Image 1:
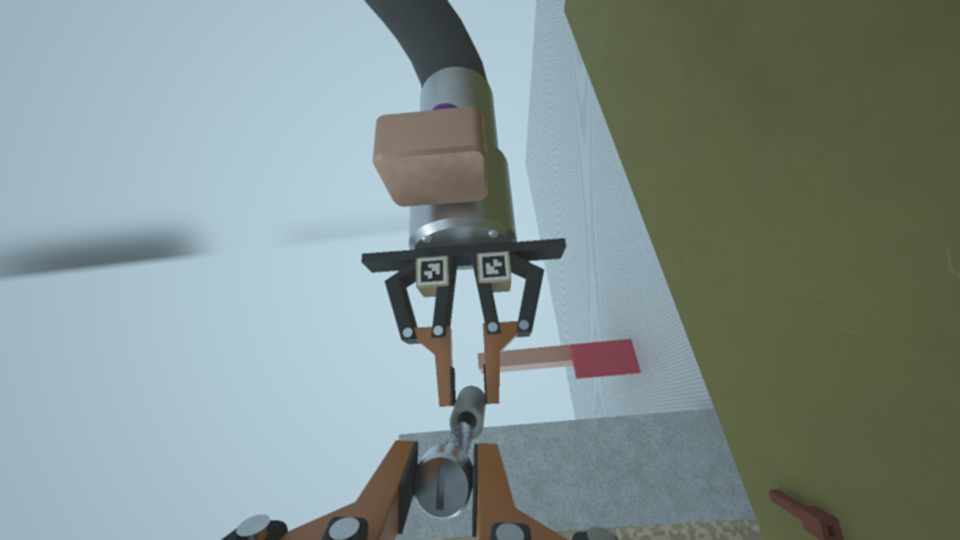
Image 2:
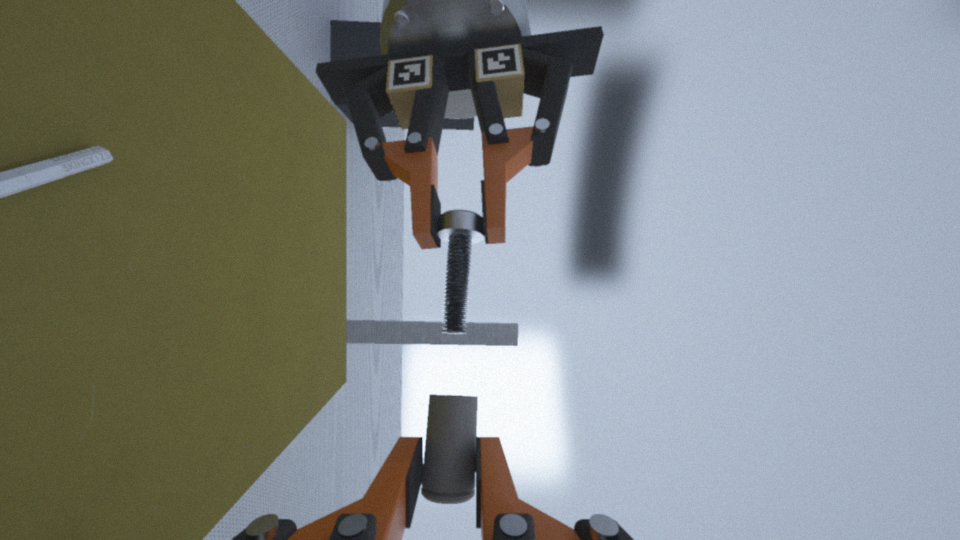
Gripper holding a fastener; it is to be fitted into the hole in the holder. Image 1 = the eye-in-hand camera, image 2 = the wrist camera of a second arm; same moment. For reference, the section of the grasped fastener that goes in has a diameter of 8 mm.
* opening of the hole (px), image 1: (466, 423)
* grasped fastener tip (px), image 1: (462, 433)
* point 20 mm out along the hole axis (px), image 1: (460, 449)
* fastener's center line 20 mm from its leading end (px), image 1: (453, 456)
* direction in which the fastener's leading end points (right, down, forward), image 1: [0.11, 0.16, 0.98]
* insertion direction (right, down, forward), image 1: [0.08, 0.02, 1.00]
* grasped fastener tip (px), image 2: (453, 333)
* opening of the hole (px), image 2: (453, 395)
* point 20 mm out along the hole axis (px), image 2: (457, 327)
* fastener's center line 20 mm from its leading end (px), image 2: (458, 269)
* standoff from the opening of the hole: 17.5 mm
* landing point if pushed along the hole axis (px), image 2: (450, 395)
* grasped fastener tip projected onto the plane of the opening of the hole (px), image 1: (467, 412)

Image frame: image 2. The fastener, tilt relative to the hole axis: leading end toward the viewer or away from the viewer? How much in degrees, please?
8° away

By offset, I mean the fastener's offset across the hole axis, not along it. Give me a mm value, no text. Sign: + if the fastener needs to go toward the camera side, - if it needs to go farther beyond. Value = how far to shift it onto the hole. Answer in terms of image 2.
-4.3

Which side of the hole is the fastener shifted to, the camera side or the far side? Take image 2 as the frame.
The camera side, 4.3 mm.
